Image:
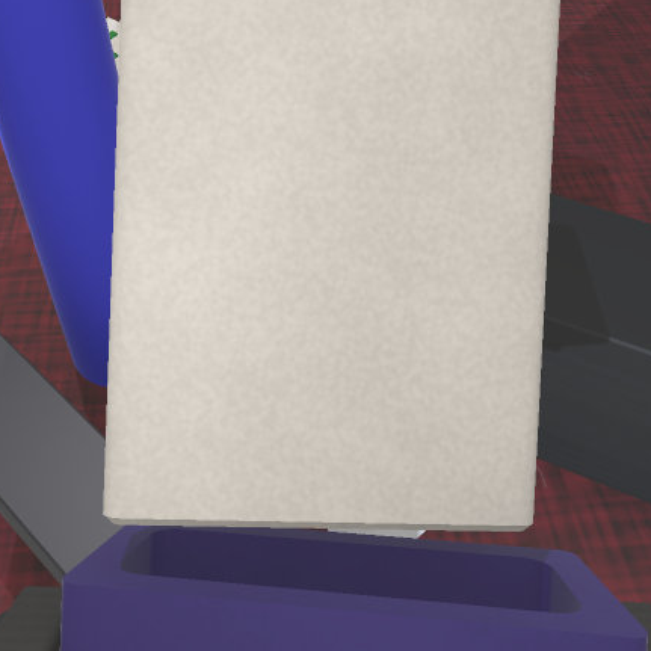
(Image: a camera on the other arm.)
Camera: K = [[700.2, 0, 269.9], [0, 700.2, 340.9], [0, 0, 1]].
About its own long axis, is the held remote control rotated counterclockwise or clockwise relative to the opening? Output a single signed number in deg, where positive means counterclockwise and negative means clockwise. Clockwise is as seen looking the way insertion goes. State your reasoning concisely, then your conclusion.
Across its tip, its midline runs from [118, 508] to [503, 515]
Matched to the opening, that would run from [128, 497] to [516, 527]
So it's rolled about 12° counterclockwise
Answer: 12
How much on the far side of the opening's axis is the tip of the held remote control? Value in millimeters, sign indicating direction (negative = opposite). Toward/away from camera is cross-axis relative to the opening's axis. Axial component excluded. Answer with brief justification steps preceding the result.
Tip at [315, 511], opening at [342, 565]
Gap along the axis ≈ 5.9 mm
Pushed straight in, it lands at [313, 561]
Its miss has a component of 1.3 px away from the camera
Scale that way ≈ 2.86 px/mm
Offset = 1.3 / 2.86 = 0.5 mm
Answer: 0.5
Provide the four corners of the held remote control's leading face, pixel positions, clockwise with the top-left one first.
[125, 494], [482, 501], [527, 531], [109, 524]
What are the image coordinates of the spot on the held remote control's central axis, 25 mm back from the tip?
[324, 300]
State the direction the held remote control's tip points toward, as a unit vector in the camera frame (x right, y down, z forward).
[-0.04, 1.00, 0.03]
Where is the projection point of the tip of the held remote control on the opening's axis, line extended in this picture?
[344, 514]
